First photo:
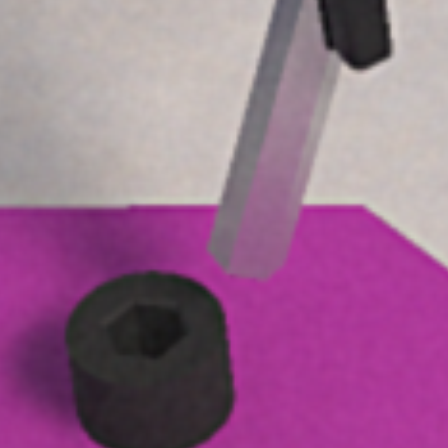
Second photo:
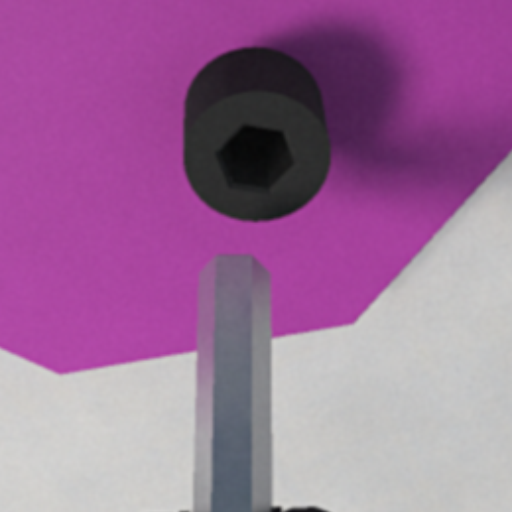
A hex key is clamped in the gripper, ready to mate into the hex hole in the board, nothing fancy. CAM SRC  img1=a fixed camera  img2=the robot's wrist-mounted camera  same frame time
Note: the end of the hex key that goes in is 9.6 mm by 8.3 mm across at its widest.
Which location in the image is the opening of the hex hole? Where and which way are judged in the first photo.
(145, 327)
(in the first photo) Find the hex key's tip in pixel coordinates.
(244, 260)
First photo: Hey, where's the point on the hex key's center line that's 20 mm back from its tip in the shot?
(282, 125)
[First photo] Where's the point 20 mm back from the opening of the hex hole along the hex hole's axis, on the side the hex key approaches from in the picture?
(129, 205)
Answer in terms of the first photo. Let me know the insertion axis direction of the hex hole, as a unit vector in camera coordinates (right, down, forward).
[0.05, 0.72, 0.69]
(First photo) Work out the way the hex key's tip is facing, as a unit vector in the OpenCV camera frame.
[-0.25, 0.79, 0.55]
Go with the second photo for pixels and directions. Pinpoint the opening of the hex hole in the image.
(257, 159)
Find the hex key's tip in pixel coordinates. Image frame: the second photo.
(234, 269)
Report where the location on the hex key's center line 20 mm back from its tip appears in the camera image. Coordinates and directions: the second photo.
(233, 401)
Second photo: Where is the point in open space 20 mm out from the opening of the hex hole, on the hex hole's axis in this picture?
(263, 247)
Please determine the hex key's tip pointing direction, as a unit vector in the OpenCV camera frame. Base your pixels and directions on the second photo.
[-0.02, -0.88, 0.47]
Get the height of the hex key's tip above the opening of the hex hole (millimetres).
7 mm
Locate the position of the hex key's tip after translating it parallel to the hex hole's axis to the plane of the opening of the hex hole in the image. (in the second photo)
(233, 239)
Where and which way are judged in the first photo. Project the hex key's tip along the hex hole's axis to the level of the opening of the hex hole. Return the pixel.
(249, 302)
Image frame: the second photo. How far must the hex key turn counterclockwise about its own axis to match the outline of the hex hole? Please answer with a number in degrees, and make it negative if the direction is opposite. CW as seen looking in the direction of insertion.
-12
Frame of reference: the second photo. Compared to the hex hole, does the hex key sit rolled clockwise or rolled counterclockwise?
counterclockwise
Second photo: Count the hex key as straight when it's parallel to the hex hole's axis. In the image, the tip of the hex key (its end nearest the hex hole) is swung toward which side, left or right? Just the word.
right
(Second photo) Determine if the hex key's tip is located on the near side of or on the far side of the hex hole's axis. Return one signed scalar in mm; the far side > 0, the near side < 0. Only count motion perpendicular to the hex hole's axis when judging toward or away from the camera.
12
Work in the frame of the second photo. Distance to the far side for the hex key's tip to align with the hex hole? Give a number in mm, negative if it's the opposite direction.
-12
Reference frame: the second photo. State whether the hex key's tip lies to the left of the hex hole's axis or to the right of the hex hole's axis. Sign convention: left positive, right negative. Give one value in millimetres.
4
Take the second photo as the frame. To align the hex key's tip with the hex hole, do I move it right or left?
right
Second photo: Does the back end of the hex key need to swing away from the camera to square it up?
No
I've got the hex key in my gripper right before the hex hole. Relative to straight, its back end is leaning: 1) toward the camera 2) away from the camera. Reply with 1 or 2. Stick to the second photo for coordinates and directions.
2
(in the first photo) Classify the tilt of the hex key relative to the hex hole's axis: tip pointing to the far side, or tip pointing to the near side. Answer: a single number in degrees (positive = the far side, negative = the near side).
-6
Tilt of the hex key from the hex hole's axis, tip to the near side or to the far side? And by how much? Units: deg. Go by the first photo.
near side, 6°
